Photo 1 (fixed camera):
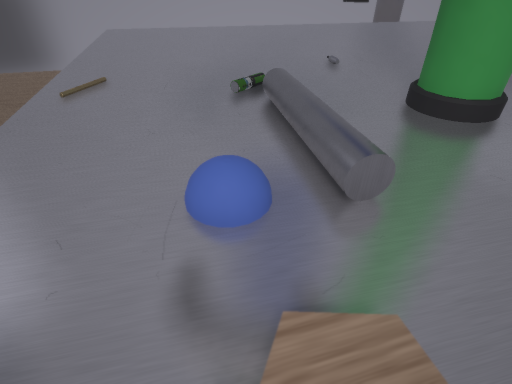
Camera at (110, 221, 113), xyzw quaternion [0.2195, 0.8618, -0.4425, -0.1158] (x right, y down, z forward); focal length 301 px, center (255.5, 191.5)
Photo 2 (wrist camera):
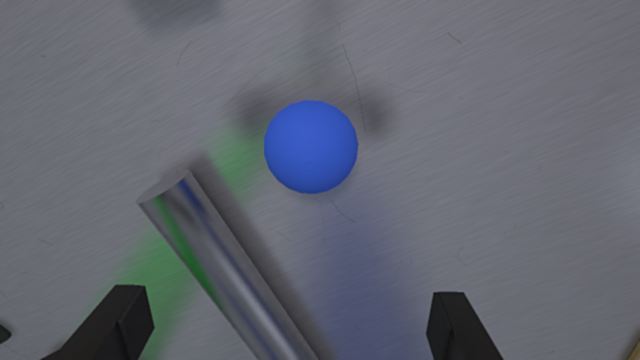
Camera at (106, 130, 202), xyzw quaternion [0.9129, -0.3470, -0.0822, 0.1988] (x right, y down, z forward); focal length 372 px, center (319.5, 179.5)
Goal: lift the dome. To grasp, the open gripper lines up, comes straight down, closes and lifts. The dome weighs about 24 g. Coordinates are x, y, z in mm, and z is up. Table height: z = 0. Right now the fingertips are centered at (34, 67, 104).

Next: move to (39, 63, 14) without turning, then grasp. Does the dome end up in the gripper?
No.

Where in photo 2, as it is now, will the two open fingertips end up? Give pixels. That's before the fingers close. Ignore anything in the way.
(229, 189) and (399, 193)
